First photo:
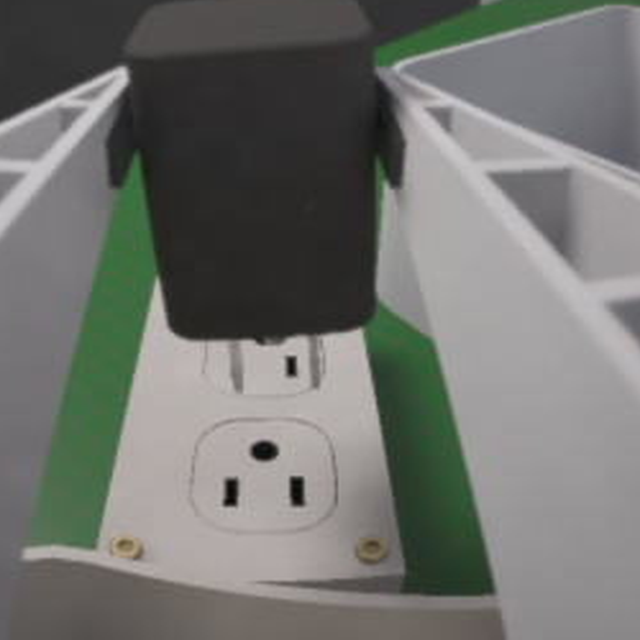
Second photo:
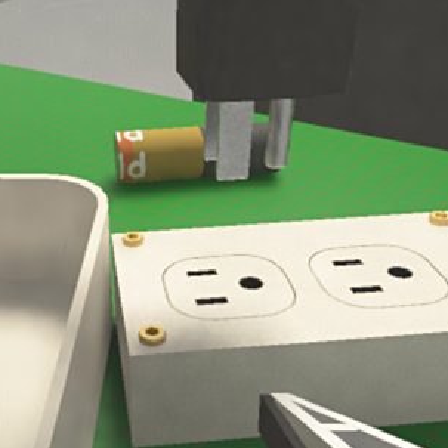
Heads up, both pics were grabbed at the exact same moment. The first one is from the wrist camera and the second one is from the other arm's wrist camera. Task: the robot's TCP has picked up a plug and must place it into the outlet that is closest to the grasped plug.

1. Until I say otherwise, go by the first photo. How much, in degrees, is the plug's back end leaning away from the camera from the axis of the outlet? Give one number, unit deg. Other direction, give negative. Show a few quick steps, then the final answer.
Lower end at [276, 360]
50 mm back along its center line: [255, 97]
If it were straight, that would be at [275, 96]
The difference has a component of 0.1 px away from the camera
At about 2.52 px/mm, that's 0.1 / 2.52 = 0.0 mm
Its back end leans asin(0.0 / 50) = 0° that way
Answer: 0
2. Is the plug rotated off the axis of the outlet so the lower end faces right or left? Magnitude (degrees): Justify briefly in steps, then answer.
Lower end at [276, 360]
50 mm back along its center line: [255, 97]
If it were straight, that would be at [275, 96]
The difference has a component of 20.9 px left
At about 7.03 px/mm, that's 20.9 / 7.03 = 3.0 mm
Its back end leans asin(3.0 / 50) = 3° that way, so its lower end points right
Answer: Right, 3 deg
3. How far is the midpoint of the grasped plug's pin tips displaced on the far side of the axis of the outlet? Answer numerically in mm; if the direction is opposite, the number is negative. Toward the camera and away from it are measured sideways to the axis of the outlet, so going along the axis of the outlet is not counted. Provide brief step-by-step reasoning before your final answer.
The first photo: lower end at [276, 360], outlet at [264, 472]
The second photo: lower end at [248, 166], outlet at [227, 284]
Let g be the gap along the axis, d the offset away from the first photo's camera, and s the offset to the right in the first photo
s ≈ 2.3 mm
In the first photo it looks 20.2 mm out along the axis: 0.61 g + 0.79 d - 0.01 s = 20.2
In the second photo it looks 2.3 mm across the axis (right is positive): 0.97 d + 0.25 s = 2.3
Solving: g = 30.8 mm, d = 1.8 mm
Answer: 1.8
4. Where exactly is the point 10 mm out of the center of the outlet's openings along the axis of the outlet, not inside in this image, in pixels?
[263, 441]
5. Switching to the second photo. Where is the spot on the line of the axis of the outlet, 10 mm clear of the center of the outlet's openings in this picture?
[230, 248]
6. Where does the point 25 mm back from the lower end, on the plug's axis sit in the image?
[259, 35]
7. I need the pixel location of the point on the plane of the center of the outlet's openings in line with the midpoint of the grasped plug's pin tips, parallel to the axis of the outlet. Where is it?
[236, 289]
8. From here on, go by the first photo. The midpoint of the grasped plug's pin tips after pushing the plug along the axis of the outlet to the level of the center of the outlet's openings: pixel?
[275, 465]
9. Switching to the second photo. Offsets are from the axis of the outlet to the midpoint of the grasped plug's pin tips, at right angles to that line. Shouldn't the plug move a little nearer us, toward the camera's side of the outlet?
No
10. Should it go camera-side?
No.
